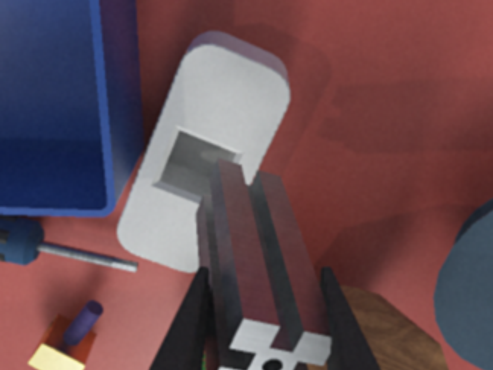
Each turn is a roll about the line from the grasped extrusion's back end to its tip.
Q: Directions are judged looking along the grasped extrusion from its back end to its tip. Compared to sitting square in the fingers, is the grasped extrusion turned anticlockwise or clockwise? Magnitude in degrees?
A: clockwise, 22°
